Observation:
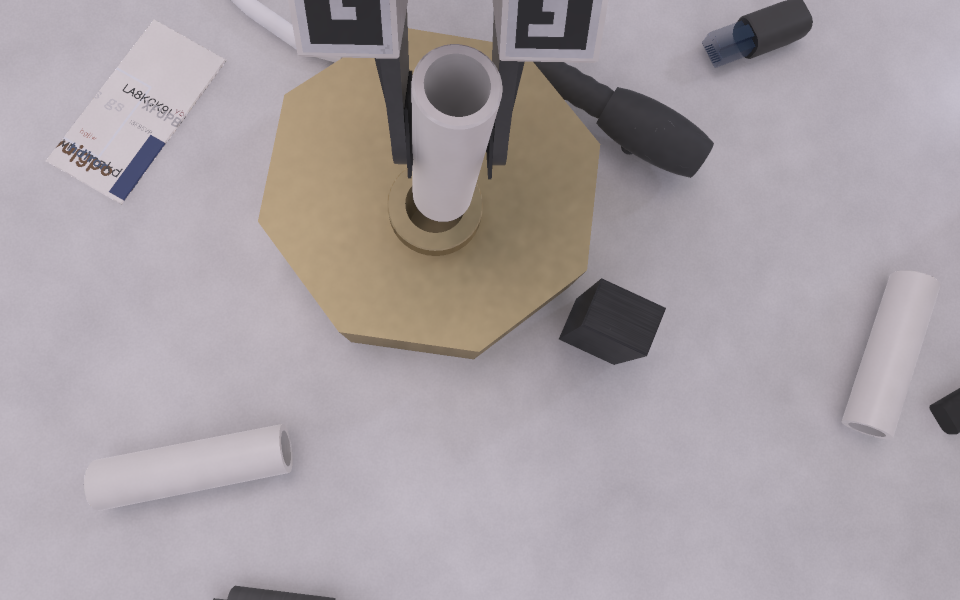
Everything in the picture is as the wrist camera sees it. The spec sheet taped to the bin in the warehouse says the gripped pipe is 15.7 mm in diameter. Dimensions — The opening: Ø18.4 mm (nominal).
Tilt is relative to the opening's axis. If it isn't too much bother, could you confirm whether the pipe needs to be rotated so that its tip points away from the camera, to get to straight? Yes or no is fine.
No
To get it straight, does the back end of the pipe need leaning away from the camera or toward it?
Away from the camera
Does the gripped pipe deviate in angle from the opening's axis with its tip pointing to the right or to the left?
left
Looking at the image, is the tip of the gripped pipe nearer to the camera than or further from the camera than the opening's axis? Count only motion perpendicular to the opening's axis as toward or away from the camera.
nearer
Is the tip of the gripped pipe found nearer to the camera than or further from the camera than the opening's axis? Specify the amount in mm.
nearer, 5.7 mm
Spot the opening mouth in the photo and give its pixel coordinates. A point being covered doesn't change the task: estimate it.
(435, 204)
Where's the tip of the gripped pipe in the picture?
(442, 192)
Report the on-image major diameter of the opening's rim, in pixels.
60 px
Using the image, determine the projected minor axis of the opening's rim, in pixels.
57 px
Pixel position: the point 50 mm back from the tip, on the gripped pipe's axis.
(454, 107)
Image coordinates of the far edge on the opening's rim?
(435, 175)
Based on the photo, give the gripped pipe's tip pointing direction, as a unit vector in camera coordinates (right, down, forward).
[-0.10, 0.15, 0.98]
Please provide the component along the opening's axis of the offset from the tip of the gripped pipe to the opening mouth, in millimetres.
25.8 mm
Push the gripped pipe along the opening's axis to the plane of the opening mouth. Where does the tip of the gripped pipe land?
(441, 222)
